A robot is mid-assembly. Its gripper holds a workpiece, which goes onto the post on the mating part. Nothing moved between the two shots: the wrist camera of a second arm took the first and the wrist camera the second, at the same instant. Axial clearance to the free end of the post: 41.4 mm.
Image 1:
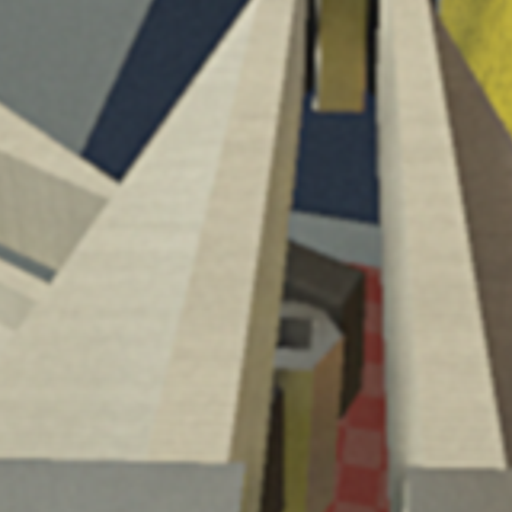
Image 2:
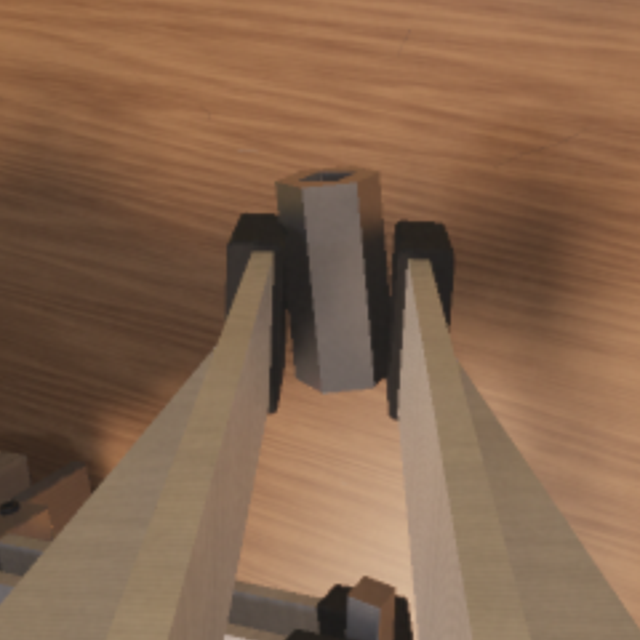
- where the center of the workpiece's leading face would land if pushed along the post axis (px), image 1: [294, 112]
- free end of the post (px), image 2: [371, 591]
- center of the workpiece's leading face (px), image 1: [290, 333]

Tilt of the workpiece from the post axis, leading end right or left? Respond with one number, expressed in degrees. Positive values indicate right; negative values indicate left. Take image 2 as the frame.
7.5

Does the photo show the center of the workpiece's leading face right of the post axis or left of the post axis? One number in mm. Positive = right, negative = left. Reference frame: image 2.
-6.0
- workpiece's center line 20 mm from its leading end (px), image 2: [334, 251]
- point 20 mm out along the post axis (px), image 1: [335, 206]
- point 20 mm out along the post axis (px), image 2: [377, 486]
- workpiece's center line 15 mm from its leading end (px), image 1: [287, 413]
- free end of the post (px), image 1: [339, 95]

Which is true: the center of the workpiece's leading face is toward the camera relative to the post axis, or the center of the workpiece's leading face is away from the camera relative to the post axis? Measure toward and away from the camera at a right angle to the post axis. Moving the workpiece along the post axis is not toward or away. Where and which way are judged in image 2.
toward
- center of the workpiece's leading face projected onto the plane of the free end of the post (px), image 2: [335, 603]
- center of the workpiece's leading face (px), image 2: [345, 374]

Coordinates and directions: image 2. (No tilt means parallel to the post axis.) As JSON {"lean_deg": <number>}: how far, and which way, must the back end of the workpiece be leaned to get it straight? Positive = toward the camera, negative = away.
{"lean_deg": 2.5}

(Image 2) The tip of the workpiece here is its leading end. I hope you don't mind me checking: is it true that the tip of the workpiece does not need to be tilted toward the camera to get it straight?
Yes
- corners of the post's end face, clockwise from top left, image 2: [364, 575], [396, 587], [380, 608], [346, 595]

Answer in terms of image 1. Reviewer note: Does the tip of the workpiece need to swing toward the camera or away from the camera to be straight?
The tip needs to swing 7.8° toward the camera.
